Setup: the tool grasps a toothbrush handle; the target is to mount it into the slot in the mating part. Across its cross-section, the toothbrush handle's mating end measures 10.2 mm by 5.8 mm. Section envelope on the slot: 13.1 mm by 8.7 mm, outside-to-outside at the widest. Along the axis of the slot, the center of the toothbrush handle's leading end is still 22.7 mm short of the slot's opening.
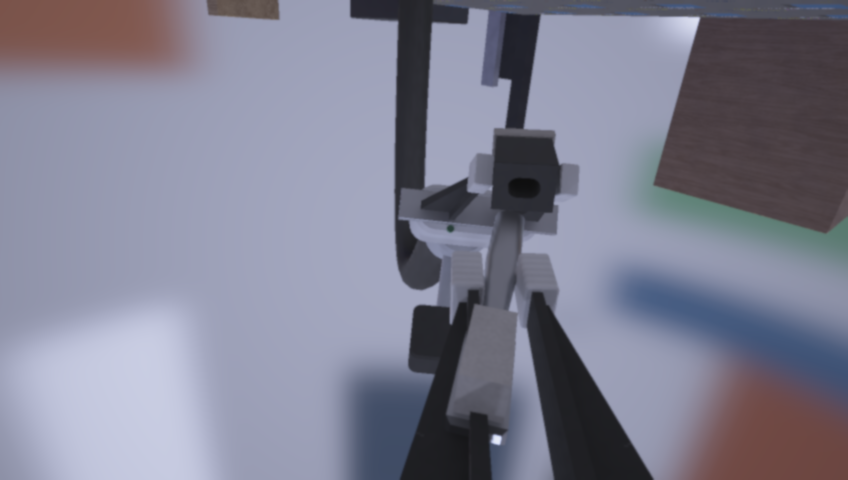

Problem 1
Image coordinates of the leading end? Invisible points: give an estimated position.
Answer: (510, 215)
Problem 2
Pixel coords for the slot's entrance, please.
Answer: (523, 188)
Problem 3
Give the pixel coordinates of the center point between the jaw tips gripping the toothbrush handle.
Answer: (498, 272)
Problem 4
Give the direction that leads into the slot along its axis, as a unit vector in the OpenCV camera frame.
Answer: [0.16, -0.48, 0.86]
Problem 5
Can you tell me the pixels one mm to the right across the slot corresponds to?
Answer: 2.6
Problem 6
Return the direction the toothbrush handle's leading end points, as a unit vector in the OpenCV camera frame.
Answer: [0.23, -0.44, 0.87]
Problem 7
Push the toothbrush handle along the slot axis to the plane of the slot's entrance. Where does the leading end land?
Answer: (510, 190)
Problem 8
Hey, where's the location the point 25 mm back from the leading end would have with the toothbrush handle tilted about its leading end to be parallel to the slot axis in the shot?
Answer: (510, 249)
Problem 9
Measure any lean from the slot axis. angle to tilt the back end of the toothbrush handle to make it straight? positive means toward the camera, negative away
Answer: -2°
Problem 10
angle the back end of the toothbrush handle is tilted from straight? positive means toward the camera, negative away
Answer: +2°
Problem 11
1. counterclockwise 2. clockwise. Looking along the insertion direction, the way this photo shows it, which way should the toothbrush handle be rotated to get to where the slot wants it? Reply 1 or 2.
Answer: 1
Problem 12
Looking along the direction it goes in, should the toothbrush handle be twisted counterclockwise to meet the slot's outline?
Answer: Yes.
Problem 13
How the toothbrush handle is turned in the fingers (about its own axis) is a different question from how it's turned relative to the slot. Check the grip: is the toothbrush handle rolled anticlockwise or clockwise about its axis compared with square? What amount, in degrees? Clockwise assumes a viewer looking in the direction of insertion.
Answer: 4 degrees clockwise
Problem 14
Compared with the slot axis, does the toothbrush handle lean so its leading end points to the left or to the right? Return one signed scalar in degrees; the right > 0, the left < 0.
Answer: +4
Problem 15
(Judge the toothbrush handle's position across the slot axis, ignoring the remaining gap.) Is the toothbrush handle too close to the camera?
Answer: No.
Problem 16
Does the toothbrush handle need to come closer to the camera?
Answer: Yes.
